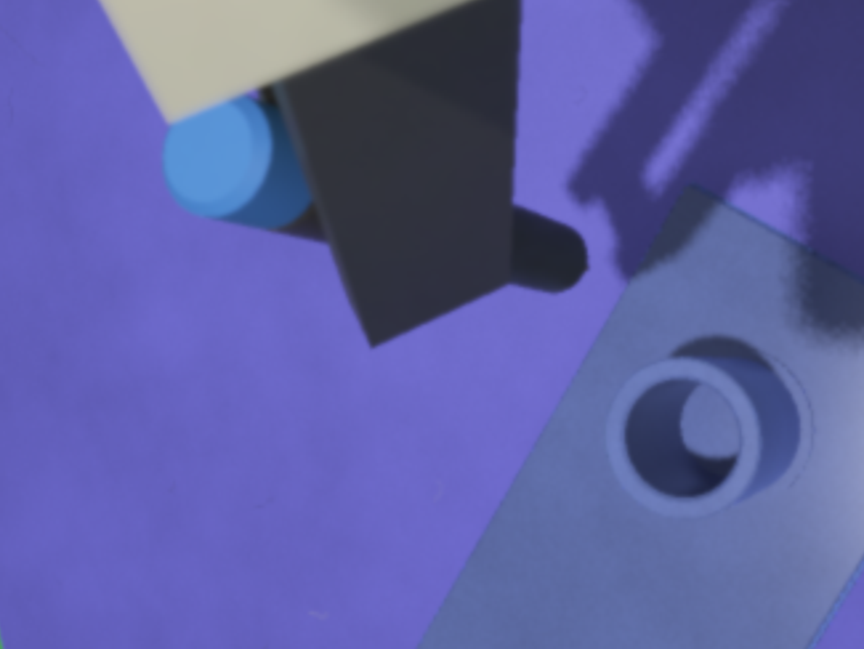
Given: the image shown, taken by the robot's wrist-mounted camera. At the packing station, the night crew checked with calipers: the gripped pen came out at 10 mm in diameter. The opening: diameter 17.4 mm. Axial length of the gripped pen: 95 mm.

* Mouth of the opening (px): (679, 438)
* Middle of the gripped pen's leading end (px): (586, 267)
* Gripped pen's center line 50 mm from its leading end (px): (451, 226)
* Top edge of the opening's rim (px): (679, 378)
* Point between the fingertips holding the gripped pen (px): (395, 229)
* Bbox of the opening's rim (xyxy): [623, 379, 738, 498]
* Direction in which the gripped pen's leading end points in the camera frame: [0.37, 0.13, 0.92]
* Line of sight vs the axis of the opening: 15.7 deg
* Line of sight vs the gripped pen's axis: 18.4 deg
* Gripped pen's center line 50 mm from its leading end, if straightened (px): (436, 236)
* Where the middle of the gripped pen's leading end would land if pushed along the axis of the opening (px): (593, 269)
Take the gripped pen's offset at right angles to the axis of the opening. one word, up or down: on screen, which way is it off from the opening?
up
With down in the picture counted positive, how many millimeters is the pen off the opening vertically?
-25.1 mm
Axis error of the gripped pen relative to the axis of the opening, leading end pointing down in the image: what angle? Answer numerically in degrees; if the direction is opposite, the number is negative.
1.3
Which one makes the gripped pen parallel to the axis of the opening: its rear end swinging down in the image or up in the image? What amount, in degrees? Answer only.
Down, 1.3 deg
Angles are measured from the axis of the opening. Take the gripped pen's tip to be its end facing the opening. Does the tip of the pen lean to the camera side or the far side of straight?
It leans to the far side, by 2.1°.
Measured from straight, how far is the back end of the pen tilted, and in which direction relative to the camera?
2.1°, toward the camera
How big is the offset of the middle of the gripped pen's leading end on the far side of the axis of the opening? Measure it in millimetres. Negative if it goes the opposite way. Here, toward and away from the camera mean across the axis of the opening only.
13.6
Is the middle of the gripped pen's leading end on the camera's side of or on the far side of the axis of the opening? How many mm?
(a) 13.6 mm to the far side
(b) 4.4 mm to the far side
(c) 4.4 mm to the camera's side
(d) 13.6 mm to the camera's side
a
